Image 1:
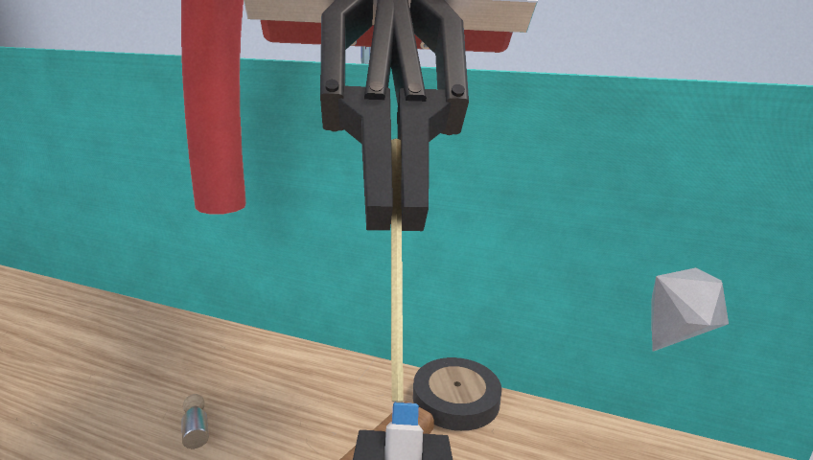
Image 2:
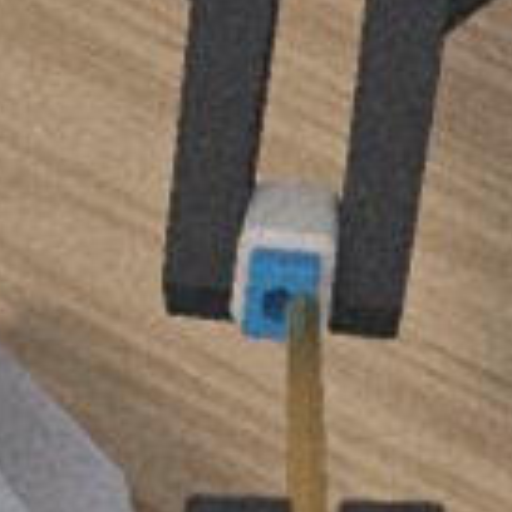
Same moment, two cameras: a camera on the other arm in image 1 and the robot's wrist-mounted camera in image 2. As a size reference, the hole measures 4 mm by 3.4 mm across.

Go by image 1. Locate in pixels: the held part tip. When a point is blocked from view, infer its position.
(397, 401)

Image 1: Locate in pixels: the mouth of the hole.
(405, 403)

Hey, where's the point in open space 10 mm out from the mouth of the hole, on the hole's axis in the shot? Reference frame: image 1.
(407, 366)

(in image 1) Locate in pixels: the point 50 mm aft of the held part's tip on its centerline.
(396, 233)

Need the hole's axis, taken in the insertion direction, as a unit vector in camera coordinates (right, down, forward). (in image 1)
[-0.06, 0.96, -0.29]

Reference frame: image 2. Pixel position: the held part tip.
(302, 306)

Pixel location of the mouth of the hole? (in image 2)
(278, 304)

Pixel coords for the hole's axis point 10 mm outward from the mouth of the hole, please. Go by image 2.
(271, 343)

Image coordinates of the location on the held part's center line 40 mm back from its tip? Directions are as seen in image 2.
(306, 502)

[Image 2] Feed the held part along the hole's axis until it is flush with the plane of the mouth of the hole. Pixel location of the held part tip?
(302, 305)

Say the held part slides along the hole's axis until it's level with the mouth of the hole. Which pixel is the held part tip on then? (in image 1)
(397, 402)

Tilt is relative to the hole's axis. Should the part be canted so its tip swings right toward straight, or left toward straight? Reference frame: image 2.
Right

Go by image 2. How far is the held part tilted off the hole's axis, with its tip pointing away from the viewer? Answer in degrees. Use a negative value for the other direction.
-0.5

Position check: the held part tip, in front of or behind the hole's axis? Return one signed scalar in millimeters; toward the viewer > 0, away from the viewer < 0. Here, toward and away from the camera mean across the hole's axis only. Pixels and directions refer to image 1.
+0.3

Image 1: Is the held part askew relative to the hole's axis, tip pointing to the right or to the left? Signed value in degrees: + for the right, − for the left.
+4.0
